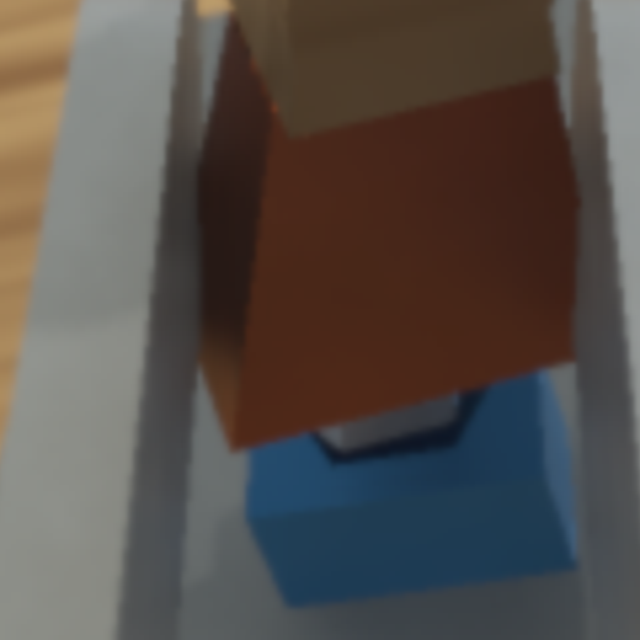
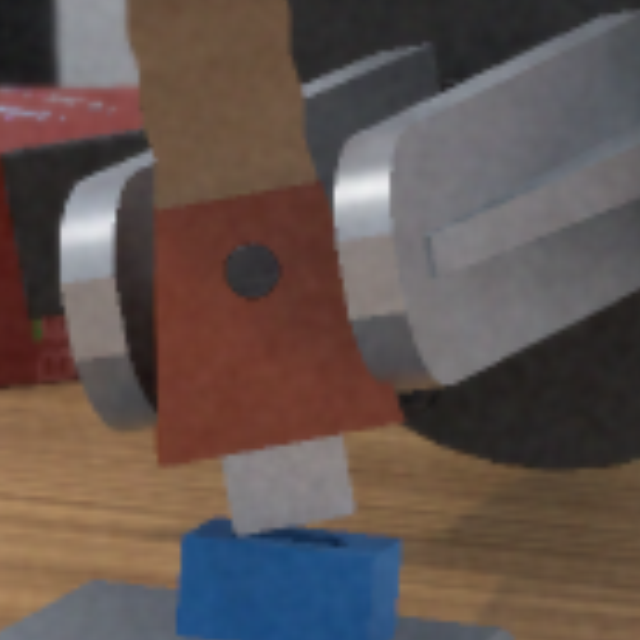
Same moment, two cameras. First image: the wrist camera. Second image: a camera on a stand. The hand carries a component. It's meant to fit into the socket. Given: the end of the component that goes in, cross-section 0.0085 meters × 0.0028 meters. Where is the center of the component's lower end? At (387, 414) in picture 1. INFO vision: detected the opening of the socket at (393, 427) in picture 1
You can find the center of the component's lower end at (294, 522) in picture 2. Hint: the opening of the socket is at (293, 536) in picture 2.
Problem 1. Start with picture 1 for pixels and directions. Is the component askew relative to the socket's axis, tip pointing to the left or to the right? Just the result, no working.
left

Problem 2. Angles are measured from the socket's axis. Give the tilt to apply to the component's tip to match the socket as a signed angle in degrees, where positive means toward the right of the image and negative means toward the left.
+14°

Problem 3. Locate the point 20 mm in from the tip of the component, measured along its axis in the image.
(388, 92)

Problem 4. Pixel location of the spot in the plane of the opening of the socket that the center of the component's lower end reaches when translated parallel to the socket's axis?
(393, 427)

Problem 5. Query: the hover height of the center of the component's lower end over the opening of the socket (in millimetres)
1.0 mm

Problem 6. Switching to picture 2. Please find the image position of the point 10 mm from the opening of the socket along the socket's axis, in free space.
(303, 395)

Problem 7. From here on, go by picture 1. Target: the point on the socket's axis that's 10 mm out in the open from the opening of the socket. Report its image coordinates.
(336, 285)

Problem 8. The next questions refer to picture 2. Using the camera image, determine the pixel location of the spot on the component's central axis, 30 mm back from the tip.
(220, 99)

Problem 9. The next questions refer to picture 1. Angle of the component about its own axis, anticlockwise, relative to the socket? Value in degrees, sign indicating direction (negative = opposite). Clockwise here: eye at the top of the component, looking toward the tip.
19

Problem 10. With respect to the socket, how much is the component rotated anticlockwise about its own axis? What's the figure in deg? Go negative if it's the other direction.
19

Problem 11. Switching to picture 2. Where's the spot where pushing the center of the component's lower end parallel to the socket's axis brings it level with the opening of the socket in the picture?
(293, 536)

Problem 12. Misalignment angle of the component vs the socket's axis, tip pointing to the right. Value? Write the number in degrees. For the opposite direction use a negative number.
14

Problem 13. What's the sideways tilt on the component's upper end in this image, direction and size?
Left, 14°
